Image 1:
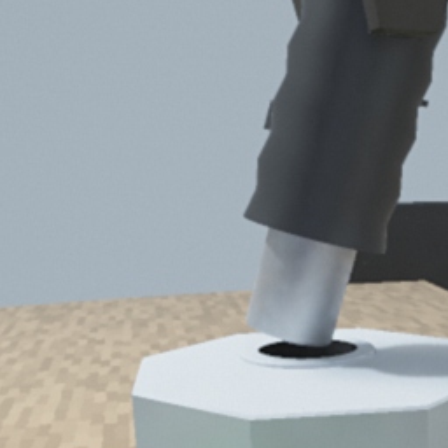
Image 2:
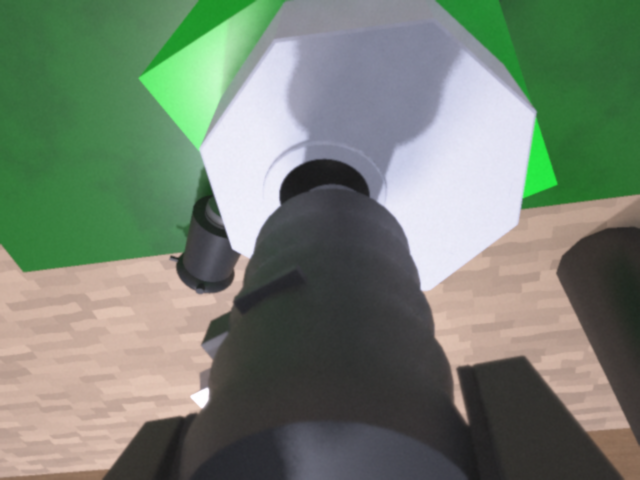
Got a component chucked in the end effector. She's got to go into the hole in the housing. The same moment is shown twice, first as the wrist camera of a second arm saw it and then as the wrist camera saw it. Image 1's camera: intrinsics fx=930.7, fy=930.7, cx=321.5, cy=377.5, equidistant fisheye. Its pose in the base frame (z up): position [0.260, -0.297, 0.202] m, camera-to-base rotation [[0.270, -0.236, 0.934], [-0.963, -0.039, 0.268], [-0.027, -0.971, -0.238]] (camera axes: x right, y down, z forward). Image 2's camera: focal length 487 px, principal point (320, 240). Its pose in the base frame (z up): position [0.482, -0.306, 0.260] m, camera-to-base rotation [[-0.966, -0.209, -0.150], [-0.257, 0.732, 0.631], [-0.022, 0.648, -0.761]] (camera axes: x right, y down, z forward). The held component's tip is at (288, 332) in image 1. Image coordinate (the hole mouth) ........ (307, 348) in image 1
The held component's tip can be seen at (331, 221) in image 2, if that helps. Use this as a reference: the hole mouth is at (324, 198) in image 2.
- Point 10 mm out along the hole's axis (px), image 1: (306, 306)
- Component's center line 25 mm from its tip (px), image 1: (315, 228)
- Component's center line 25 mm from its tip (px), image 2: (331, 266)
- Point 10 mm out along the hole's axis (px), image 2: (323, 222)
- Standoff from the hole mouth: 4 mm
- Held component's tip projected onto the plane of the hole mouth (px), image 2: (331, 211)
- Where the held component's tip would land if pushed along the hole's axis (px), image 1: (288, 350)
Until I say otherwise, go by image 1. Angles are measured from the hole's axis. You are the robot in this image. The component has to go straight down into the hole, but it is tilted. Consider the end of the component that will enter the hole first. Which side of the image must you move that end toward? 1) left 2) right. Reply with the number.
2
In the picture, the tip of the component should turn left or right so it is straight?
right
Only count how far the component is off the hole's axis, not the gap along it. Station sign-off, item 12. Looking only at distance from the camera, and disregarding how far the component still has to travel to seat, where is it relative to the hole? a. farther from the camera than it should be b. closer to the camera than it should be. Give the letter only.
b
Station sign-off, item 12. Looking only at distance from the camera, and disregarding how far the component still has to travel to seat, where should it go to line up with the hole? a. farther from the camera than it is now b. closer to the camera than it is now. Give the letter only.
a
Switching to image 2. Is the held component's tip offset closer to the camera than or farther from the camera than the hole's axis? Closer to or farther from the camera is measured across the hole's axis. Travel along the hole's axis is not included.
Farther
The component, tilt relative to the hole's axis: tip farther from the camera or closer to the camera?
Farther
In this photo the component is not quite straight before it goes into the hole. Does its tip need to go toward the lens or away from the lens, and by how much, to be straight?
Toward the lens, 16.3°
